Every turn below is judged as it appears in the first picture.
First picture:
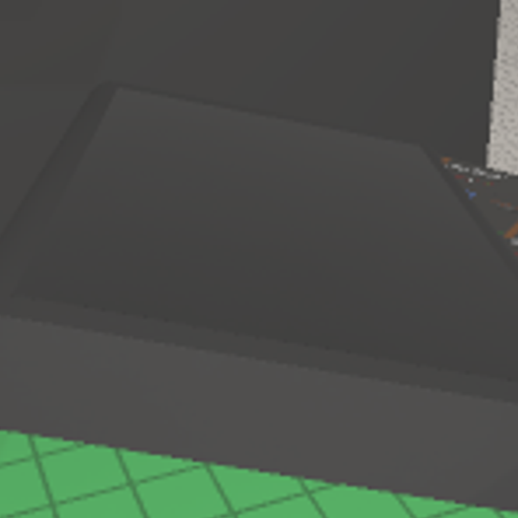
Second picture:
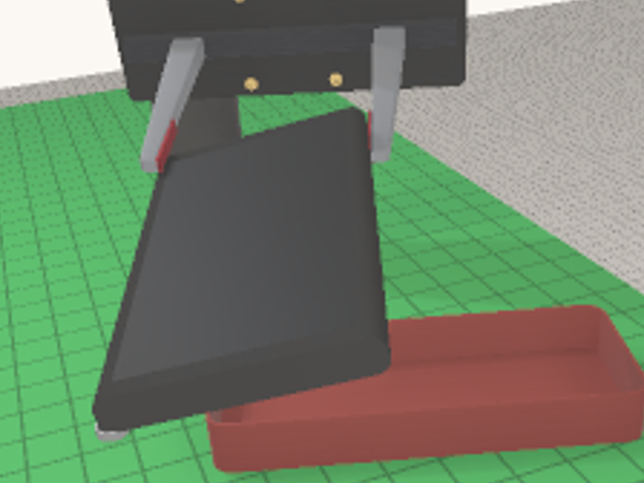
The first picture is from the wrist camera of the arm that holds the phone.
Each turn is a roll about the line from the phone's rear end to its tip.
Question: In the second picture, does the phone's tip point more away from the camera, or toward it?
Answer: Toward

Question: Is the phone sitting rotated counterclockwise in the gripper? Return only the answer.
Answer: No
